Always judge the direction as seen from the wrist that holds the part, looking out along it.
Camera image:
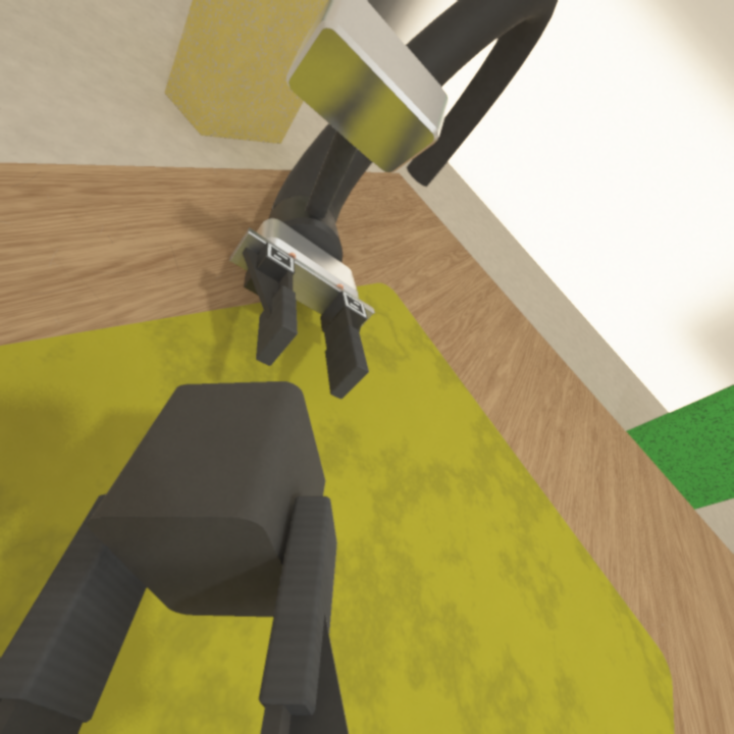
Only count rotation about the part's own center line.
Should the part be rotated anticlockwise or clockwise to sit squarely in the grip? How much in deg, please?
4 degrees clockwise
